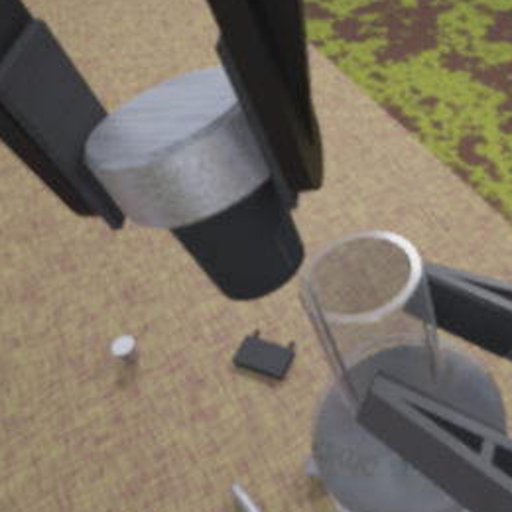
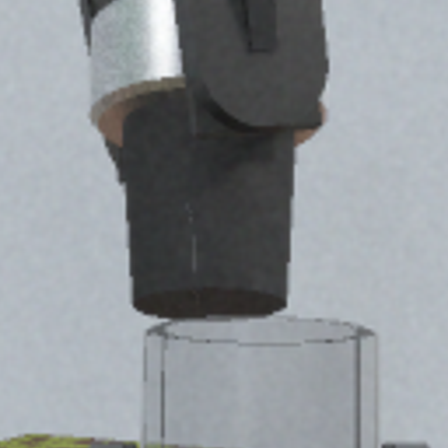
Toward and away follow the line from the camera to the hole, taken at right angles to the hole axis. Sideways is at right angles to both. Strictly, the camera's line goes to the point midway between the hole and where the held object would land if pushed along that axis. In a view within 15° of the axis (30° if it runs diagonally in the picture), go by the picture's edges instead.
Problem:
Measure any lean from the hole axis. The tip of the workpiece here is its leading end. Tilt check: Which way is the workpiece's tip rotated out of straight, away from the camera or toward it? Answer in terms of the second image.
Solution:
The tip is rotated 4.7° toward the camera.
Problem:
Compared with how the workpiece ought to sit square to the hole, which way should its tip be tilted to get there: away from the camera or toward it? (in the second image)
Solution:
Away from the camera
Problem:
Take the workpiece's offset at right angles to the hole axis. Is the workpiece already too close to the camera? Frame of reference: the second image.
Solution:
No
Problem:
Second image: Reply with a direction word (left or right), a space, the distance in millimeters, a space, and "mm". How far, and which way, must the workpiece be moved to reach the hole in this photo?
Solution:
right 6 mm
